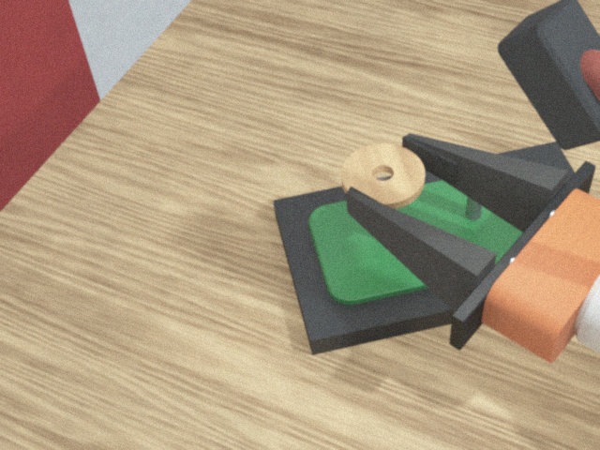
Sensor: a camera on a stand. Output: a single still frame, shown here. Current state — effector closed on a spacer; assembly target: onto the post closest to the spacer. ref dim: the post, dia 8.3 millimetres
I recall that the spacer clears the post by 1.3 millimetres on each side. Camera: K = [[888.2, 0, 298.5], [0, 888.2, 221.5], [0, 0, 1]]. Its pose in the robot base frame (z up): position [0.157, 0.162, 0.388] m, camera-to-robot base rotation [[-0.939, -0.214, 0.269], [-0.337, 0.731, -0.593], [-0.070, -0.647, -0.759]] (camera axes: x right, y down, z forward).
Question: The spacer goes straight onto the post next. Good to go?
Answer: Yes. It's lined up and straight, so guide it straight on.
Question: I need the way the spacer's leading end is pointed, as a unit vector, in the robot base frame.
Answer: [0.00, 0.00, -1.00]
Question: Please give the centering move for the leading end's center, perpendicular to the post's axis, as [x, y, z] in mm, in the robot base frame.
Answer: [0.2, 0.3, 0.0]
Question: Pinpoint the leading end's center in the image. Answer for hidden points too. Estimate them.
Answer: (382, 179)
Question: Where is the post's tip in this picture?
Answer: (382, 182)
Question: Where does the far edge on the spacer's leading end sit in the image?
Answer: (382, 150)
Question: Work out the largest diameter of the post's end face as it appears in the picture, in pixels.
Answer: 17
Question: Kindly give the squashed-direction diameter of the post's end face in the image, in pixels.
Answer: 12
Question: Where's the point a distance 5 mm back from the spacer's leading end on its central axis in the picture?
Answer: (382, 172)
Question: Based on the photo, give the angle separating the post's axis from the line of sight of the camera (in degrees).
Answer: 43
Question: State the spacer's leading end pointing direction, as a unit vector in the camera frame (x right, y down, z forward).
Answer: [0.07, 0.65, 0.76]
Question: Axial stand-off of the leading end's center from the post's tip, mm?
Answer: 2.0 mm
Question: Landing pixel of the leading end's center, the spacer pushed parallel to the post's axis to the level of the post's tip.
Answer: (382, 182)
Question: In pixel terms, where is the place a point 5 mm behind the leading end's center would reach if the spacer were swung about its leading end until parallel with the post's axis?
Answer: (382, 172)
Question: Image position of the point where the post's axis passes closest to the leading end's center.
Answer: (382, 180)
